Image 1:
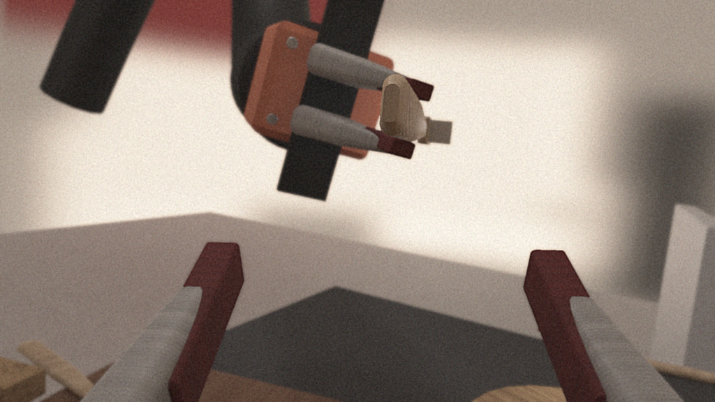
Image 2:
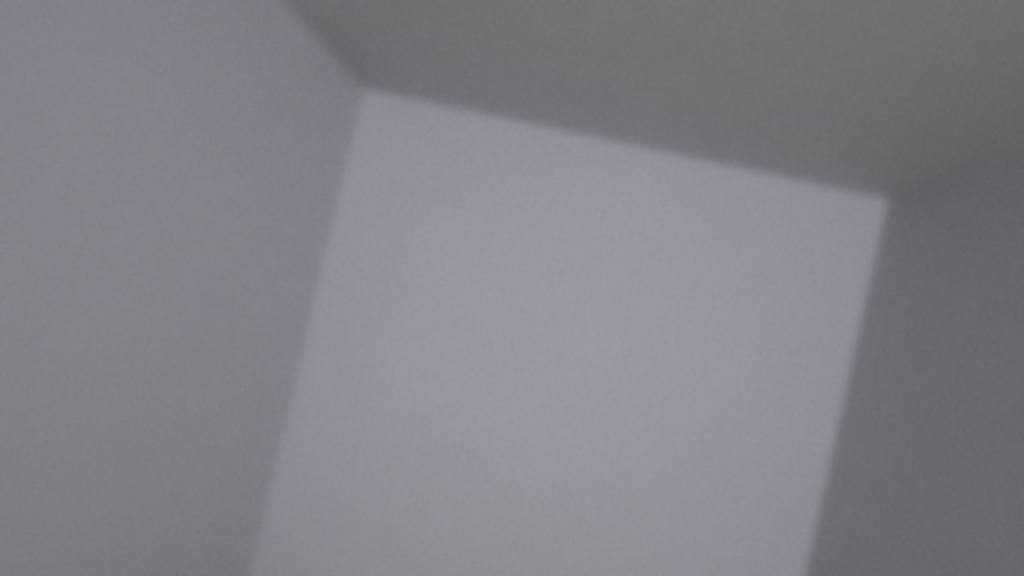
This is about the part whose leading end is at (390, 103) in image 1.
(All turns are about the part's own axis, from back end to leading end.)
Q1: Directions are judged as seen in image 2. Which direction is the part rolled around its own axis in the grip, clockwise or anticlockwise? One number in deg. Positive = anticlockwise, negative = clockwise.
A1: -12
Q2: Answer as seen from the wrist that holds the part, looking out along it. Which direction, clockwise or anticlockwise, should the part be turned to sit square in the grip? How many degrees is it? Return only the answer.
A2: 12 deg anticlockwise
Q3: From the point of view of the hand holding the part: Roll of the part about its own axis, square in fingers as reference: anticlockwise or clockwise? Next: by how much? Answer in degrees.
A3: 12 deg clockwise
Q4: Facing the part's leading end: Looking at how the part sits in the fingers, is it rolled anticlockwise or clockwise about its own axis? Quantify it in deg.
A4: 12 deg anticlockwise
